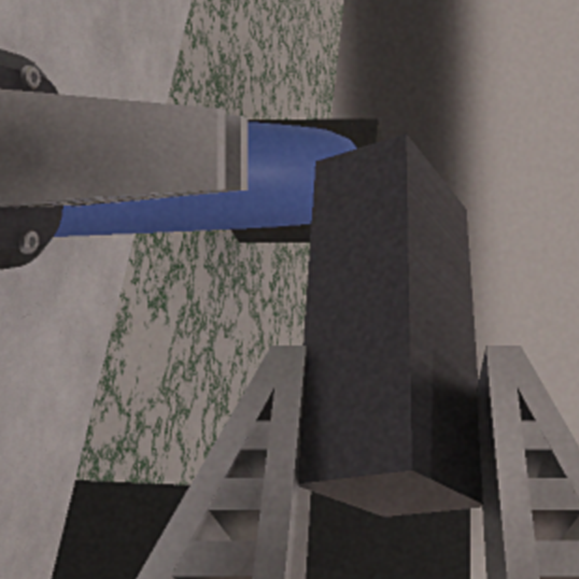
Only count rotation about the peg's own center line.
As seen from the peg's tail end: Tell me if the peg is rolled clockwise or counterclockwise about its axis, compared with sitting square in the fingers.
counterclockwise
